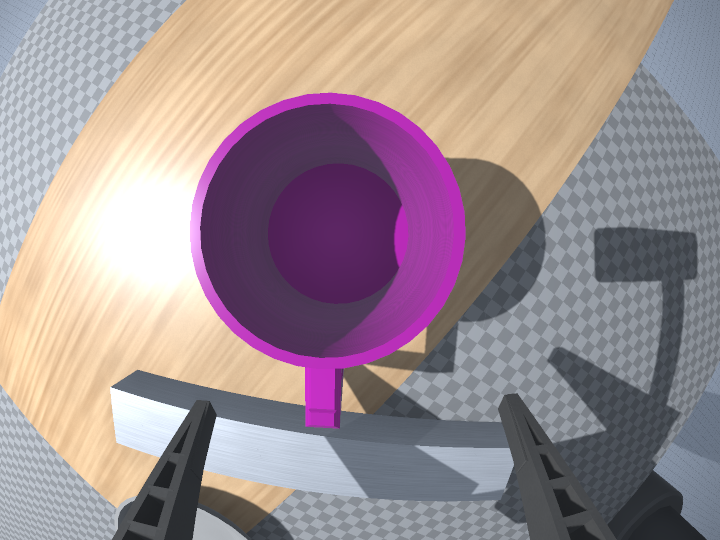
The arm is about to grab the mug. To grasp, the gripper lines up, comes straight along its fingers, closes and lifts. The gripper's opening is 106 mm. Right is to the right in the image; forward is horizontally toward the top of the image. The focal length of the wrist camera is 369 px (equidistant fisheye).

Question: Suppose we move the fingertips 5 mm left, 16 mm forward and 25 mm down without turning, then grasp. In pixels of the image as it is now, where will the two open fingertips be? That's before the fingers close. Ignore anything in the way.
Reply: [218, 348] and [471, 344]

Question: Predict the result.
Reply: It's held firmly, and lifts cleanly.

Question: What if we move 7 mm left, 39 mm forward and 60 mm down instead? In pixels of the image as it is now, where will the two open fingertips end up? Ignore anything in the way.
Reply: [237, 282] and [449, 278]

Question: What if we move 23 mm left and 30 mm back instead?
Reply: [174, 464] and [435, 472]

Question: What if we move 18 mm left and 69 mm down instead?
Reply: [226, 351] and [421, 349]

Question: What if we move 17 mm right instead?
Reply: [257, 411] and [540, 397]
